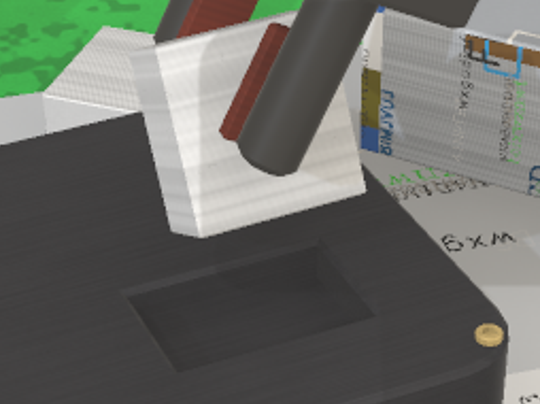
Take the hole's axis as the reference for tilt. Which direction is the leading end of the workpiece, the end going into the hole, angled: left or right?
right
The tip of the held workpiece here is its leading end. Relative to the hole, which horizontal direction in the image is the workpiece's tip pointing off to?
Right
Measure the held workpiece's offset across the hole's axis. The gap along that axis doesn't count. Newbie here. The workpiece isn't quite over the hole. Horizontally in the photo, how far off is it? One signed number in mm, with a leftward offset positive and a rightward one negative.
-2.8 mm
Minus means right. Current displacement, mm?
-2.8 mm
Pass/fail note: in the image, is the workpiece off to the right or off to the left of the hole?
Off to the right
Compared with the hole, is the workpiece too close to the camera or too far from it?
Too far
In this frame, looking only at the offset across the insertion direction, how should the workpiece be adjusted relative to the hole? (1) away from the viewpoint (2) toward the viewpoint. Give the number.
2
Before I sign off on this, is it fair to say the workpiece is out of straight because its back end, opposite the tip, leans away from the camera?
Yes
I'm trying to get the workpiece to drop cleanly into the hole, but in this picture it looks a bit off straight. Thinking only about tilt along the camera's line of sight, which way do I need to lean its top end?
Toward the camera
